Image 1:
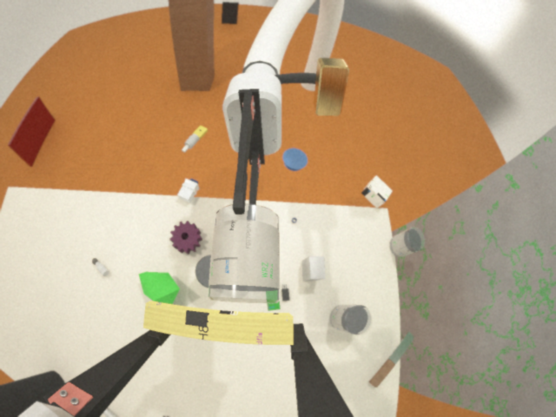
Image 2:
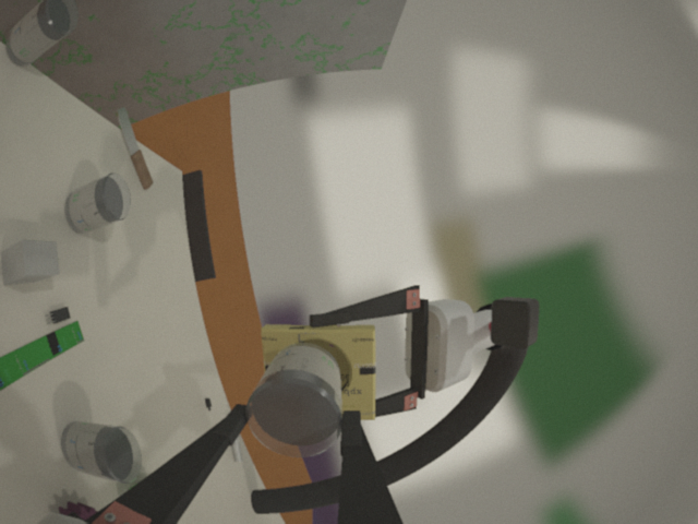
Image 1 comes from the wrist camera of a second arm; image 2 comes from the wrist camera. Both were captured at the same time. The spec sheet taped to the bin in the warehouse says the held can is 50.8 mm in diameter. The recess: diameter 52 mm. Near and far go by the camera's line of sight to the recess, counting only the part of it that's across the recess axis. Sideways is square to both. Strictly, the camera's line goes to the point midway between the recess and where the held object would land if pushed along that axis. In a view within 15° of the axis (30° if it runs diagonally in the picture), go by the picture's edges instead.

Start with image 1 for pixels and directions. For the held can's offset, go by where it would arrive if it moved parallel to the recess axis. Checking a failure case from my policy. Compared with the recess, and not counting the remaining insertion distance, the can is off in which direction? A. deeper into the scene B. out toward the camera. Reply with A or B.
A
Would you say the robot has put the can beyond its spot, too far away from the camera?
Yes
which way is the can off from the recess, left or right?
right
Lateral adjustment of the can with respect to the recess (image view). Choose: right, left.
Left
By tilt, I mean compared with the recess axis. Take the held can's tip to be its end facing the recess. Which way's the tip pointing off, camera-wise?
Away from the camera.
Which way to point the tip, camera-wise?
Toward the camera.
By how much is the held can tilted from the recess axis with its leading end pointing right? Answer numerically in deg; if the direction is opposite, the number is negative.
1
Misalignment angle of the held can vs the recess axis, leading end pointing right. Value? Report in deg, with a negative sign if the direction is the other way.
1
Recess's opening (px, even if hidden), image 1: (239, 314)
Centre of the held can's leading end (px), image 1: (243, 302)
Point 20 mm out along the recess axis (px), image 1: (240, 286)
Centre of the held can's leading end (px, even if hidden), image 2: (305, 374)
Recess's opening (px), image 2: (315, 372)
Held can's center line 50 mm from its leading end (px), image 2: (296, 407)
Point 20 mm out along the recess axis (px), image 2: (311, 383)
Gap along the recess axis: 9.1 mm
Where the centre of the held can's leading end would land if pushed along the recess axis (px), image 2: (307, 370)
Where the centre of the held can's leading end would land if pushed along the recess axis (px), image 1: (243, 314)
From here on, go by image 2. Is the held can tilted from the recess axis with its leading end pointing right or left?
Left
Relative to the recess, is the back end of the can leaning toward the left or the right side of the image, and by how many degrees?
Toward the right side, 4 degrees
